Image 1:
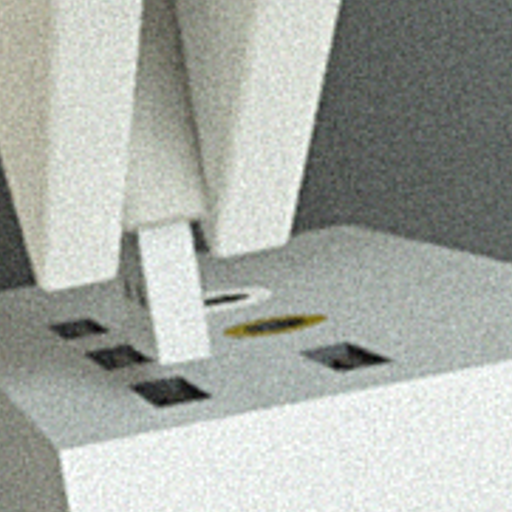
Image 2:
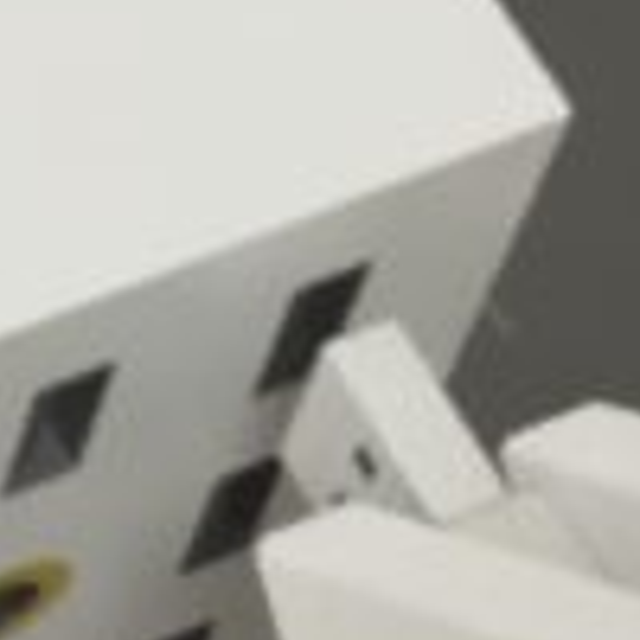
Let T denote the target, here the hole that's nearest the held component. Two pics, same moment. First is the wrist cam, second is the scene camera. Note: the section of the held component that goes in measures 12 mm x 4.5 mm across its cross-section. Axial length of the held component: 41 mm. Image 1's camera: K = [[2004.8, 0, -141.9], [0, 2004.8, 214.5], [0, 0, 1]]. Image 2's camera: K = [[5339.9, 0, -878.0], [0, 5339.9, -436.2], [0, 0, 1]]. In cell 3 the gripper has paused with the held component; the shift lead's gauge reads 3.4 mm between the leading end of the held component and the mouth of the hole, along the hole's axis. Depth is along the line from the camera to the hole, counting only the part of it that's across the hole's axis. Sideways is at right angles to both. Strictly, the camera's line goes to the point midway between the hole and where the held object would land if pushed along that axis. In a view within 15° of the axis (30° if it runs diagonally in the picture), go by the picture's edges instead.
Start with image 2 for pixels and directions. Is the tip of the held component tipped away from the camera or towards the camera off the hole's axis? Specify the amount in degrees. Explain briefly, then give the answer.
If it were straight, the held component would be seen about 71° from end-on
It's seen about 71° from end-on
Its tail end leans 71 - 71 = 0°
Final answer: 0 degrees
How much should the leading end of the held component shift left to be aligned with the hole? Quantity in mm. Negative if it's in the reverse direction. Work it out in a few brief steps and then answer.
Tip at [334, 383], hole at [310, 331]
Gap along the axis ≈ 3.4 mm
Pushed straight in, it lands at [301, 332]
Its miss has a component of 8.6 px left
Scale that way ≈ 18.54 px/mm
Offset = 8.6 / 18.54 = 0.5 mm
Final answer: -0.5
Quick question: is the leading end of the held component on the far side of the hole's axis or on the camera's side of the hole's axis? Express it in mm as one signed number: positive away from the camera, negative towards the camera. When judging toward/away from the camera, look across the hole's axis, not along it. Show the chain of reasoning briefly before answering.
Image 2: tip at [334, 383], hole at [310, 331]
Image 1: tip at [170, 352], hole at [169, 391]
Let g be the gap along the axis, d the offset away from image 2's camera, and s the offset to the right in image 2
s ≈ -0.5 mm
In image 2 it looks 3.0 mm out along the axis: 0.94 g + 0.34 d = 3.0
In image 1 it looks 0.7 mm across the axis (right is positive): -0.61 d - 0.79 s = 0.7
Solving: g = 3.4 mm, d = -0.5 mm
Final answer: -0.5
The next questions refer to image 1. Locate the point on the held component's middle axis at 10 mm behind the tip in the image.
[150, 240]
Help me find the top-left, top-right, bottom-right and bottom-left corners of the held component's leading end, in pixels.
[130, 348], [179, 338], [212, 357], [161, 367]
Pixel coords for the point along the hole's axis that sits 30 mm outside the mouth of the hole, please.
[109, 52]
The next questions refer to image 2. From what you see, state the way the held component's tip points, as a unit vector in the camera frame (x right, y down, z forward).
[-0.40, -0.74, 0.55]
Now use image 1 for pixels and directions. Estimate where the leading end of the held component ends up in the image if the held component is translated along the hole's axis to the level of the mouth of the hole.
[177, 390]
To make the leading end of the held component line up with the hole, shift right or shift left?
left
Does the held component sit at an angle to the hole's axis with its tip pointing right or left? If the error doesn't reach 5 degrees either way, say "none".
none
